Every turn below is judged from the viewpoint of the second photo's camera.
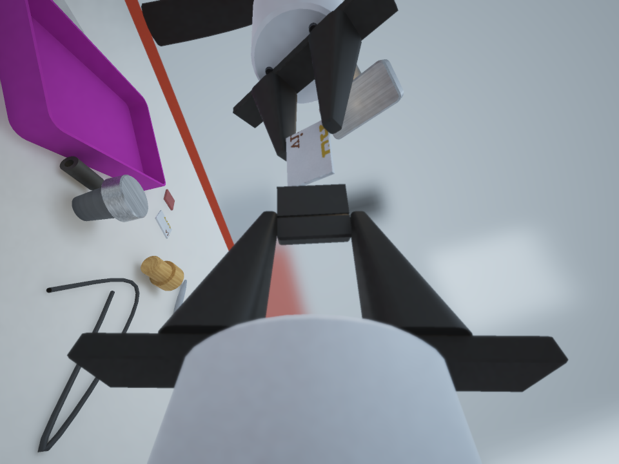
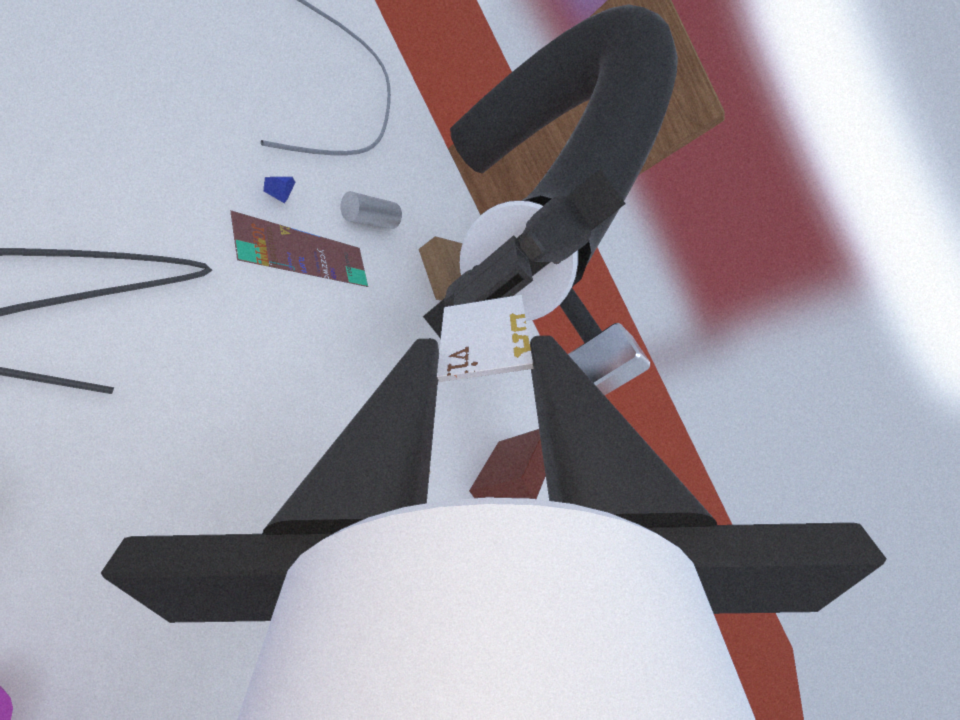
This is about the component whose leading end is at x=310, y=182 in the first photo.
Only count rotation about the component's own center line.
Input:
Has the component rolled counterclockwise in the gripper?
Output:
Yes
